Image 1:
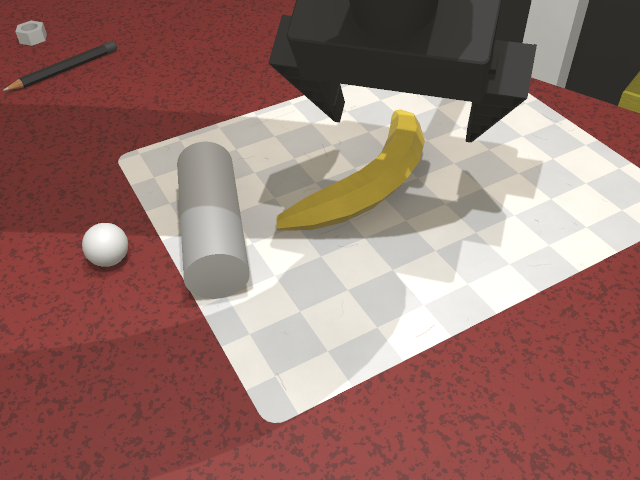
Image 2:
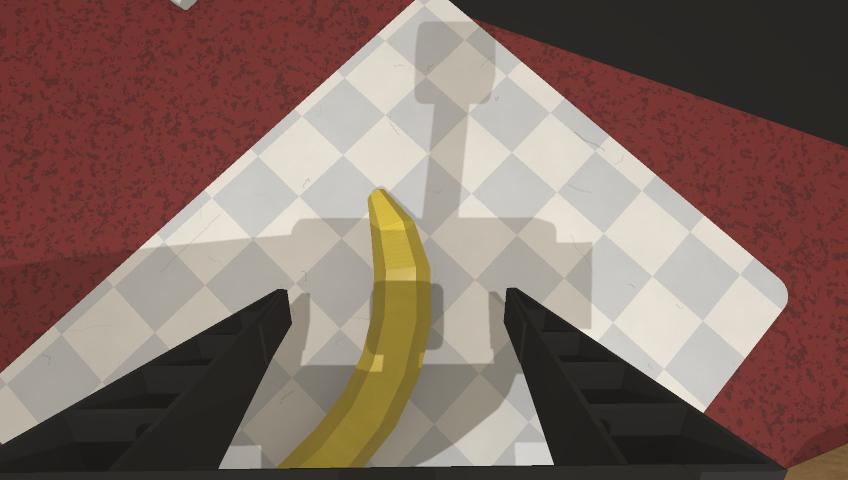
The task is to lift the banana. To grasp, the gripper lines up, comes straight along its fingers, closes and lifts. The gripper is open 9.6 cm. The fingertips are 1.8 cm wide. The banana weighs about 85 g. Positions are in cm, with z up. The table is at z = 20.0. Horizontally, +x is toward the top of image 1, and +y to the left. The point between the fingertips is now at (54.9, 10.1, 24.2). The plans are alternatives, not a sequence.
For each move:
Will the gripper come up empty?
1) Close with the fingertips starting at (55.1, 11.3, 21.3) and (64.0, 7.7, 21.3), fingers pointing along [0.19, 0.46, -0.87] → Yes
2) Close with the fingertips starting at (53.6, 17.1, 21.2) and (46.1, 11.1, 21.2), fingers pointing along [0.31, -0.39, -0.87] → No
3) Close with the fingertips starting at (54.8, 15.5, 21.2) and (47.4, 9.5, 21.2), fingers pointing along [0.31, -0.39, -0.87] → No
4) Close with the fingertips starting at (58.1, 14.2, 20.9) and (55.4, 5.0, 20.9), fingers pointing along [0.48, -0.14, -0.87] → No
